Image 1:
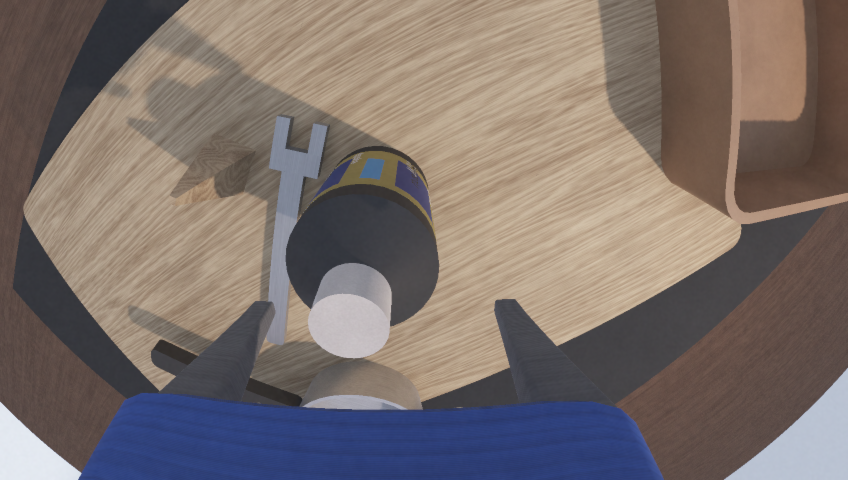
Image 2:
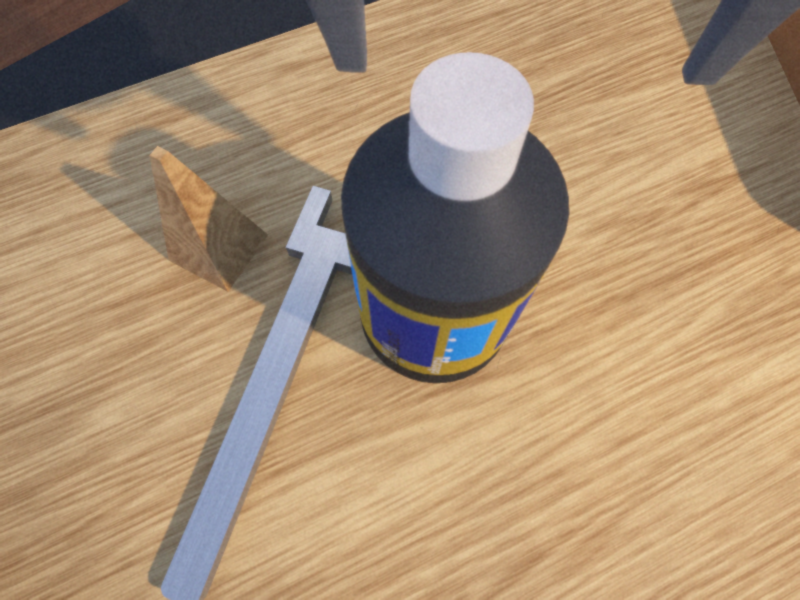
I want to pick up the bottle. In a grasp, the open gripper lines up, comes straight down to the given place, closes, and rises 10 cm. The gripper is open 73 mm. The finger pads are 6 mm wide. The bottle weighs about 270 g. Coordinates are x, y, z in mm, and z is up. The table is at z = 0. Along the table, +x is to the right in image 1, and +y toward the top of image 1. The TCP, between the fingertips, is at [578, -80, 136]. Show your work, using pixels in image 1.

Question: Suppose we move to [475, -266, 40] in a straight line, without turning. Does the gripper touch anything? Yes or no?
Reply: Path of the gripper's tip: [382, 308] to [281, 418]
Height above the table: 136 mm to 40 mm
Nothing is in the way.
Answer: No
